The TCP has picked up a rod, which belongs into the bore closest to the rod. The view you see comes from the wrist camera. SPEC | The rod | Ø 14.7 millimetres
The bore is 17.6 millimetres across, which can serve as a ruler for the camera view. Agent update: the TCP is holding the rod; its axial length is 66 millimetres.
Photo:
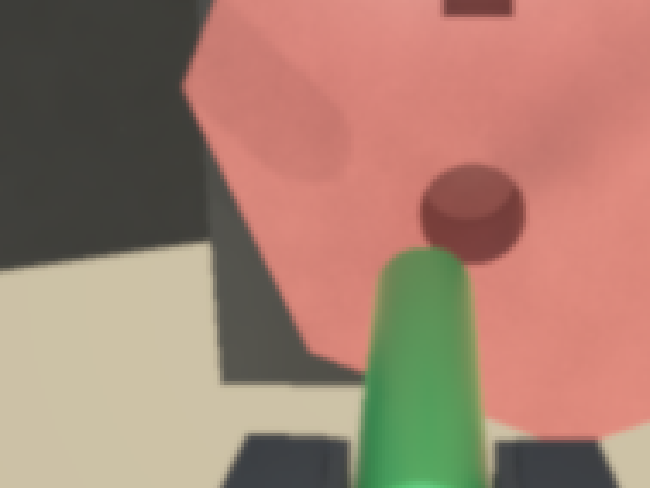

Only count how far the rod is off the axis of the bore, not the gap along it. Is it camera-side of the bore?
No.
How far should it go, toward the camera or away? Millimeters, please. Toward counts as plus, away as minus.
+5.6 mm
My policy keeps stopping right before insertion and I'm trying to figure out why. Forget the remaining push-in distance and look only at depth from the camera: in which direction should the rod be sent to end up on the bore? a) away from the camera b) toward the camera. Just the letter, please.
b
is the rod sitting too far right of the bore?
no
